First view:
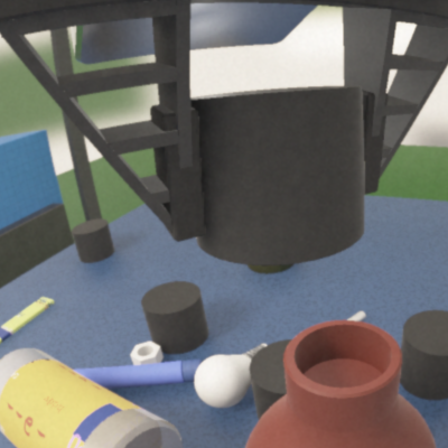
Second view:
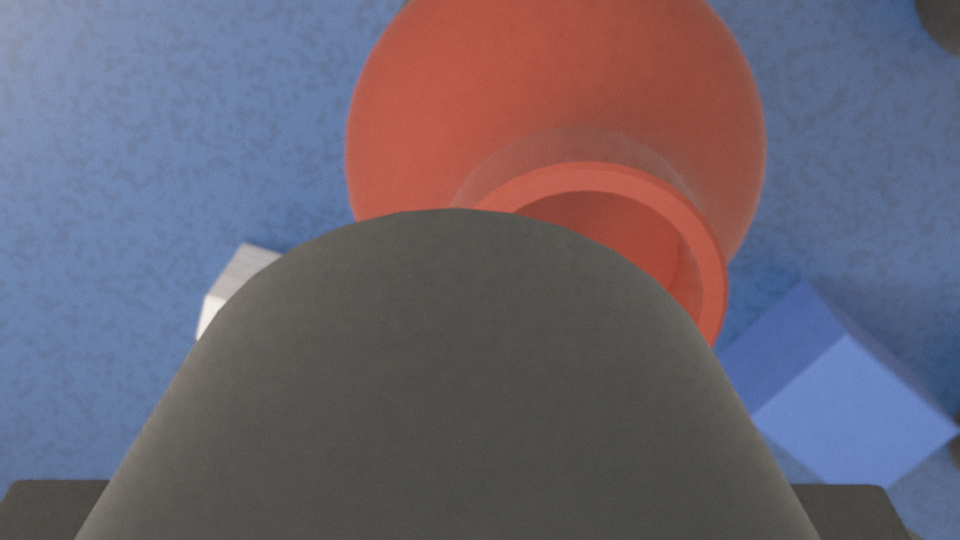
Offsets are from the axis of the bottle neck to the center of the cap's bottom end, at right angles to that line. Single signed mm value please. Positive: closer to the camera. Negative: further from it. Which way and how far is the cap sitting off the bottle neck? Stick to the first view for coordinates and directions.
2
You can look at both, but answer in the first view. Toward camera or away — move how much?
2 mm away from the camera.
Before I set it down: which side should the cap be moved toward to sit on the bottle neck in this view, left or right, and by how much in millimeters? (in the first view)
Right, 14 millimeters
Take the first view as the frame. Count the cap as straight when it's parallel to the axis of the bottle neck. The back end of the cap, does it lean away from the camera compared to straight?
Yes
